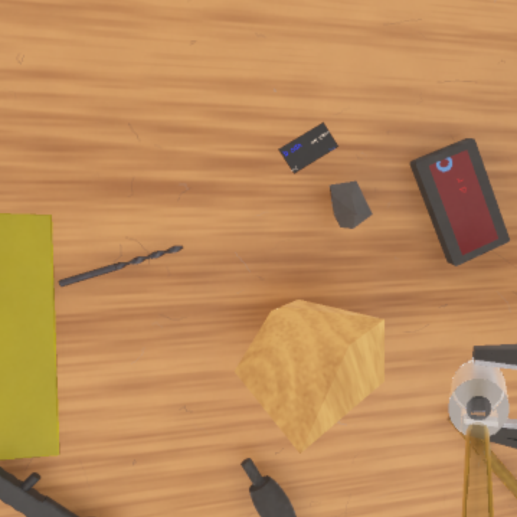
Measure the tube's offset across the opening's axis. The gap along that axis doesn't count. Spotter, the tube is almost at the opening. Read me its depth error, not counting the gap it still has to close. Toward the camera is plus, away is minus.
-3.7 mm

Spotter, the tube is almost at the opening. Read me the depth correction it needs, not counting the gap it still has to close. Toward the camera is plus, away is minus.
+3.7 mm

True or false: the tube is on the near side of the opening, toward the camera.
False
